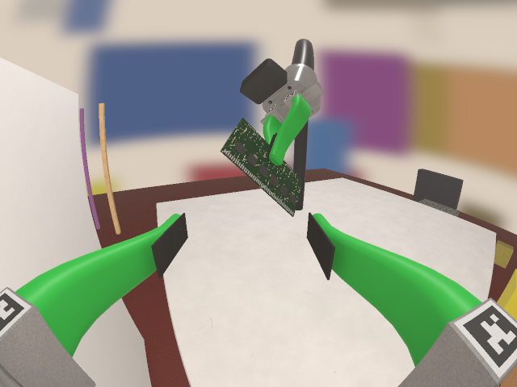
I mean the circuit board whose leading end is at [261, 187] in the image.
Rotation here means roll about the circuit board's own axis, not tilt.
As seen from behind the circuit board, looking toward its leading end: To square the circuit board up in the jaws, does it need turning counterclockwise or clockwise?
Clockwise
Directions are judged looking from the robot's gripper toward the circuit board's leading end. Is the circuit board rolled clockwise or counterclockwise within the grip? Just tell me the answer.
Counterclockwise
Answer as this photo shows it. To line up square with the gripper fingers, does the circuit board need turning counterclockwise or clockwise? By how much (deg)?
Counterclockwise, 3°
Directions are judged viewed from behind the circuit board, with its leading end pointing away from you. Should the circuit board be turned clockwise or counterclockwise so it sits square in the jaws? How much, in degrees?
Clockwise, 3°
